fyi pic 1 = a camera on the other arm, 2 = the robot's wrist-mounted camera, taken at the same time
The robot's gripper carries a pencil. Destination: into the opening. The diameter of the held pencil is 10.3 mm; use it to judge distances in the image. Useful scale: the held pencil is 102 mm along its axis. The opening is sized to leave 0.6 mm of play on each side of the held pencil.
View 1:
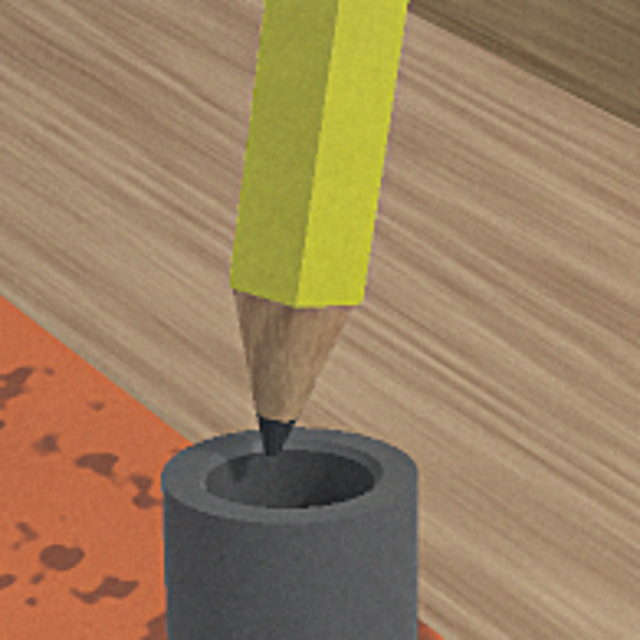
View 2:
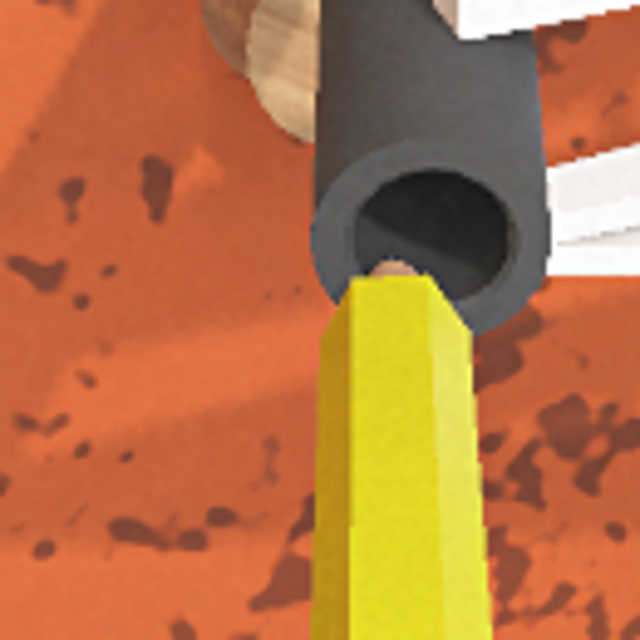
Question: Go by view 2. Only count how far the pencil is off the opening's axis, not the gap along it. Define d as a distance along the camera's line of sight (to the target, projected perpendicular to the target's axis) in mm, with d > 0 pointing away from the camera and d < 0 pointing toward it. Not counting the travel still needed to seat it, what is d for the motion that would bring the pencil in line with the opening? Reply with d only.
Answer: -1.4
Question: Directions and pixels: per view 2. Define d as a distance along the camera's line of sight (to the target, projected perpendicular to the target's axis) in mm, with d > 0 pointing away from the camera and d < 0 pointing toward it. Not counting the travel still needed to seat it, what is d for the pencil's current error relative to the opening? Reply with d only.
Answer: 1.4
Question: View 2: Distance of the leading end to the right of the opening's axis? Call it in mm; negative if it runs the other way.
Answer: -2.8
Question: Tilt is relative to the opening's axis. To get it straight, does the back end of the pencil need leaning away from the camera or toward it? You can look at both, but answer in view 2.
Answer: Away from the camera
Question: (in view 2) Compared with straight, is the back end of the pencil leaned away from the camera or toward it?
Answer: Toward the camera
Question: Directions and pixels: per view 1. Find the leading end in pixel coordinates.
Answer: (271, 454)
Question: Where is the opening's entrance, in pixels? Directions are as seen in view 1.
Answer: (289, 472)
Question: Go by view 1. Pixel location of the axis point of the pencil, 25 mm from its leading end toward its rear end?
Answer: (320, 104)
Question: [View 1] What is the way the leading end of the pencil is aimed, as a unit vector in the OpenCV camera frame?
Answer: [-0.13, 0.95, 0.30]
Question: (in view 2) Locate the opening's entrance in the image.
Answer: (431, 243)
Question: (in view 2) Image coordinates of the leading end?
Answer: (392, 261)
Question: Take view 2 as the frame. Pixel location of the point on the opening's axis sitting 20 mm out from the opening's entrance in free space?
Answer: (435, 401)
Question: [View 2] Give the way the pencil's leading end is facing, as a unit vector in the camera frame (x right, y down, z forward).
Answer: [0.02, -0.45, 0.89]
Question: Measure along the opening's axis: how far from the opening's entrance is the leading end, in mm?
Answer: 0.2 mm
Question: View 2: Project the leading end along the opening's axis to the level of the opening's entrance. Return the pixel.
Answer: (392, 260)
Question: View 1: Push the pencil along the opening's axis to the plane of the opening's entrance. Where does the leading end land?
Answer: (271, 457)
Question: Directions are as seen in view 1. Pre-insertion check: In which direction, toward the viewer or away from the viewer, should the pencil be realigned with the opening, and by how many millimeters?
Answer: Toward the viewer, 2.9 mm
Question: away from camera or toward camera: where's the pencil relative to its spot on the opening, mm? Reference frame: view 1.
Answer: away from camera, 2.9 mm
